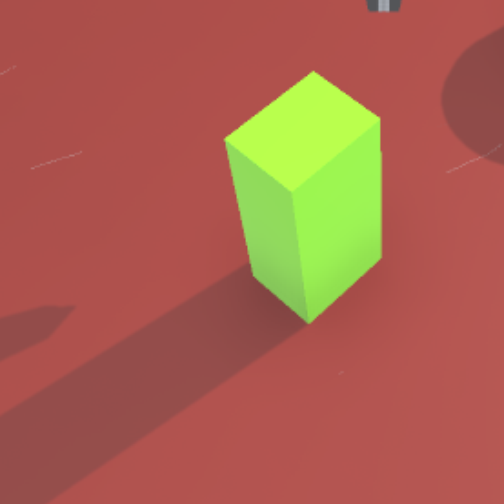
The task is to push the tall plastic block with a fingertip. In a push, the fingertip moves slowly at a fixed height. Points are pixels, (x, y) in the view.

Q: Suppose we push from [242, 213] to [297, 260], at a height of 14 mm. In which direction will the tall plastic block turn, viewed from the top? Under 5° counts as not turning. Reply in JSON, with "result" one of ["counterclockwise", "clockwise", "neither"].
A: {"result": "counterclockwise"}
